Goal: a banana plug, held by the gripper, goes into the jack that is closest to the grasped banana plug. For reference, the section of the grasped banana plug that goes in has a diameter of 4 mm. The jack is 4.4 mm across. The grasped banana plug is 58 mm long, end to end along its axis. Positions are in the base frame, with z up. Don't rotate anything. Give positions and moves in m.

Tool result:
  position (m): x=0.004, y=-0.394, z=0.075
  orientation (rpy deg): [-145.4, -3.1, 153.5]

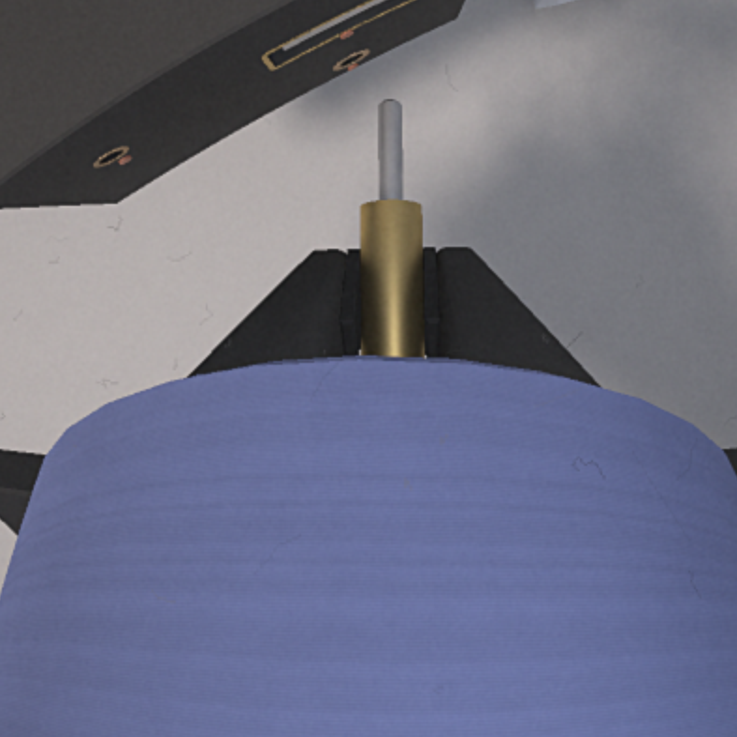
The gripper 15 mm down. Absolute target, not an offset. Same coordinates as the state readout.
x=0.004, y=-0.394, z=0.060
